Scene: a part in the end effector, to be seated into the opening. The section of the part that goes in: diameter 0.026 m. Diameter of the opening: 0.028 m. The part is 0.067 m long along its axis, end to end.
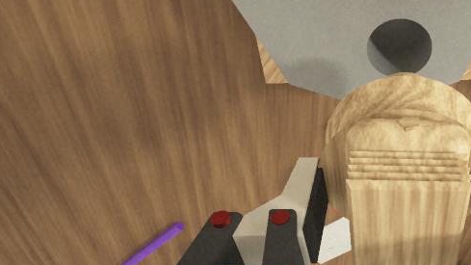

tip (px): [405, 100]
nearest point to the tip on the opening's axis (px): [405, 87]
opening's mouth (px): [399, 49]
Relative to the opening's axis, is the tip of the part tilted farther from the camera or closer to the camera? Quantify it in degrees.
farther, 2.6 deg
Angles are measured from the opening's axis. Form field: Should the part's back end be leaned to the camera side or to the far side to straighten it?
The back end should be leaned 2.6° to the far side.
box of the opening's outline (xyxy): [366, 18, 432, 77]
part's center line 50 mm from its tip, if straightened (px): [420, 200]
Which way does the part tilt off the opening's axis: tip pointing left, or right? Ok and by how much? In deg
right, 4.8 deg
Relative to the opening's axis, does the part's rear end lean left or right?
left
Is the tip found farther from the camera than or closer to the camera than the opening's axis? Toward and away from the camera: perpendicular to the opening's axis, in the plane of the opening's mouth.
farther
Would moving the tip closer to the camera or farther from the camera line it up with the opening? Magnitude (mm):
closer, 5.9 mm
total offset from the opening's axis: 6.0 mm
